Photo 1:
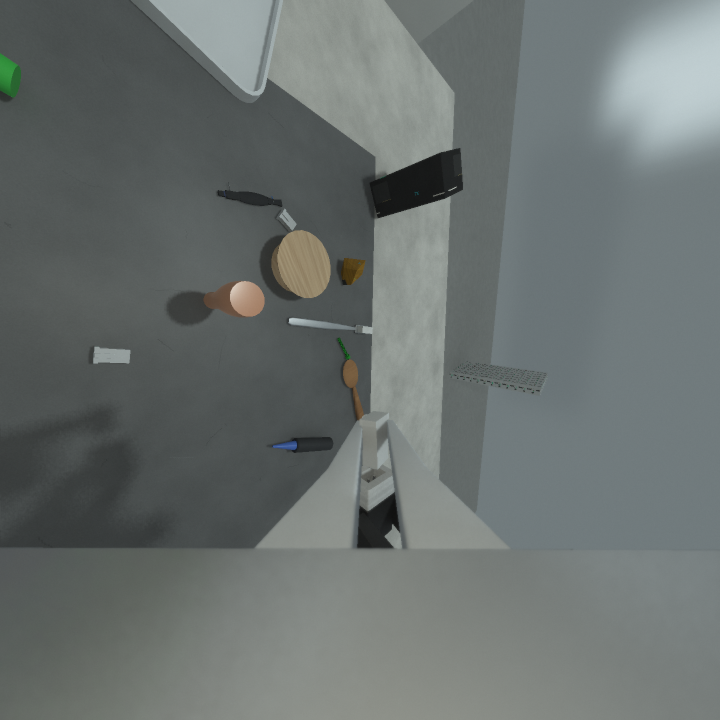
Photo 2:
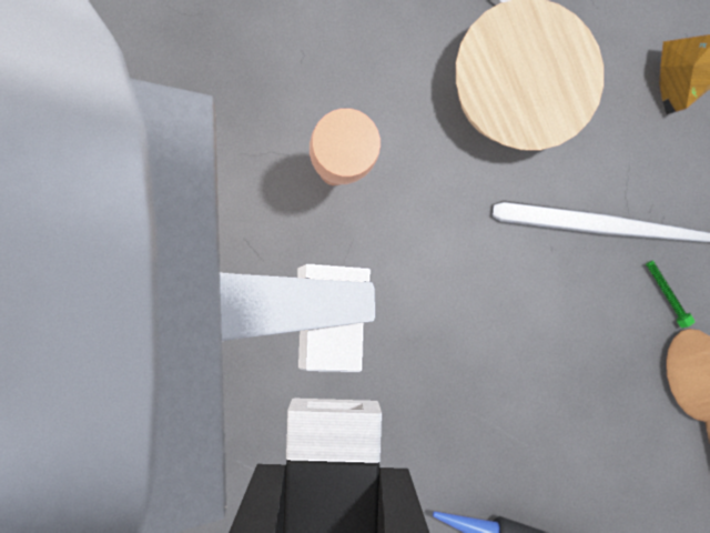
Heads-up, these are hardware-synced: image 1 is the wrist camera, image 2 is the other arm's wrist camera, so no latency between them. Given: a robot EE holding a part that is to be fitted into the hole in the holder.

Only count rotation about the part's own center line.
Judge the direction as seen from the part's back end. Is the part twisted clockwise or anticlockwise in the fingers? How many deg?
26° clockwise
